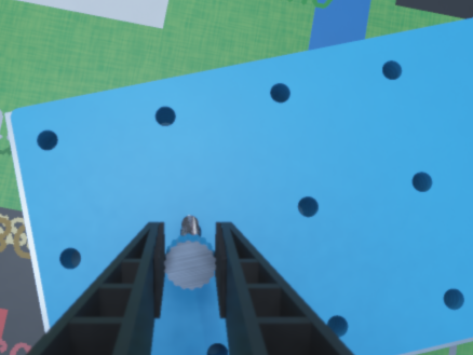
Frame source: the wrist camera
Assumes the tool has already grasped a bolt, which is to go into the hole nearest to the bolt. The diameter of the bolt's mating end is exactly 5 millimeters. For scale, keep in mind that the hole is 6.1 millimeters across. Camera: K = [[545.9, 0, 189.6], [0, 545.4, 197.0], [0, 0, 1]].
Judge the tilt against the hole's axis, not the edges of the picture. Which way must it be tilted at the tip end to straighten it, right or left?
left

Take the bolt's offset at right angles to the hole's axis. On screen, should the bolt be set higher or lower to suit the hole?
lower

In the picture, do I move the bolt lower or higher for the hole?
Move it lower in the picture.

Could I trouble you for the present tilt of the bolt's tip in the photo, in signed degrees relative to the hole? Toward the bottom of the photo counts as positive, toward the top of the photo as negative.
-21.8°

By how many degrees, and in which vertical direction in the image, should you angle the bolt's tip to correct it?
21.8° down

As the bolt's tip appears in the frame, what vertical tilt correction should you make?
Tip tilted down
